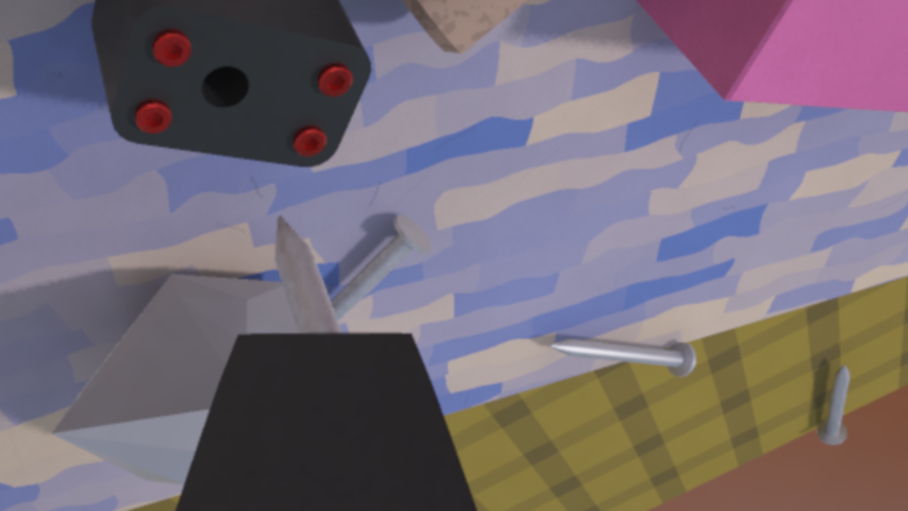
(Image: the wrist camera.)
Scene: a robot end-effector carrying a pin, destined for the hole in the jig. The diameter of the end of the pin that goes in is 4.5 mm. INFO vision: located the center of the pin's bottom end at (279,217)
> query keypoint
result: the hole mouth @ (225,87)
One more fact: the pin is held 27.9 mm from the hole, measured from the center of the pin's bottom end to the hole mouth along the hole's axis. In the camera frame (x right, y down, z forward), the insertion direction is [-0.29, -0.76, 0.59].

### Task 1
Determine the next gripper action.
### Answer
Shift the pin 1.1 mm left. Then push it straight in.
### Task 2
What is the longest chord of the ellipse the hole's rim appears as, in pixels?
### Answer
48 px
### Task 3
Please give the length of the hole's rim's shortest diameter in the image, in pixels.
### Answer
41 px
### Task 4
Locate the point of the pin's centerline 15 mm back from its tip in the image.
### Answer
(310,305)
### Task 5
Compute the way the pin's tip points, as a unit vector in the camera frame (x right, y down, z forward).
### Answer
[-0.29, -0.76, 0.59]
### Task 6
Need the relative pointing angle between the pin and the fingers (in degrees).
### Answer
15 degrees
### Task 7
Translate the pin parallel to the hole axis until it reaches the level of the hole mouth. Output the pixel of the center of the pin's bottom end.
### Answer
(233,86)
